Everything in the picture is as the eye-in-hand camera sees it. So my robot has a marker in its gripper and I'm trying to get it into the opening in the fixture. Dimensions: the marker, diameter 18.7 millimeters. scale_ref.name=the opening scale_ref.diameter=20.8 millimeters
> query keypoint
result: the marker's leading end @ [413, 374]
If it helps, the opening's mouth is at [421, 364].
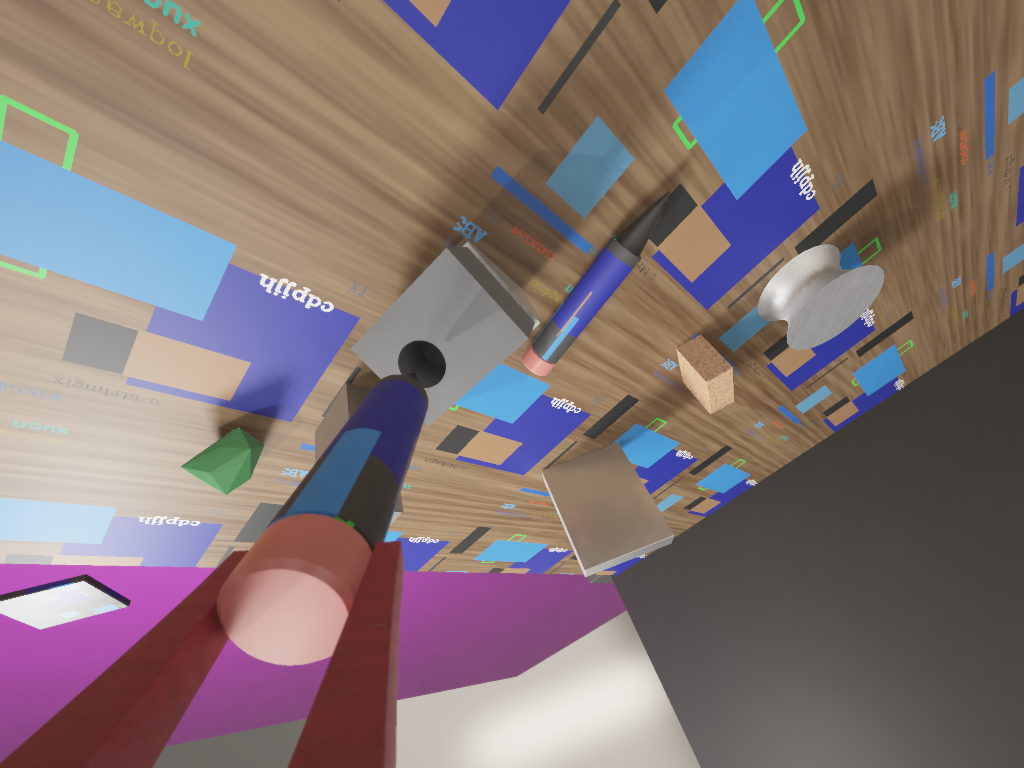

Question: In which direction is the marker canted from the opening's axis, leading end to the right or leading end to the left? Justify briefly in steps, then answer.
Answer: Leading end at [413, 374]
50 mm back along its center line: [386, 426]
If it were straight, that would be at [352, 426]
The difference has a component of 32.8 px to the right
At about 3.39 px/mm, that's 32.8 / 3.39 = 9.7 mm
Its back end leans asin(9.7 / 50) = 11° that way, so its leading end points to the left
=> Left
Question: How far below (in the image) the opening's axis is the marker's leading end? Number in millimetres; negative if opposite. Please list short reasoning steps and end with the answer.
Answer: Leading end at [413, 374], opening at [421, 364]
Gap along the axis ≈ 12.2 mm
Pushed straight in, it lands at [423, 366]
Its miss has a component of 1.7 px toward the bottom of the picture
Scale that way ≈ 2.31 px/mm
Offset = 1.7 / 2.31 = 0.7 mm
=> 0.7
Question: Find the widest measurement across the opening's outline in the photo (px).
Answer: 50 px
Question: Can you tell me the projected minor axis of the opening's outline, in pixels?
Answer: 45 px
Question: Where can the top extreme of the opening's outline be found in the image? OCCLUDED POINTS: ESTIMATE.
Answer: [420, 340]
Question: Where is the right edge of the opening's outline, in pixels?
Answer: [445, 365]
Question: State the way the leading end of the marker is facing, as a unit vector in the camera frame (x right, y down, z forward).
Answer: [-0.06, -0.32, 0.95]
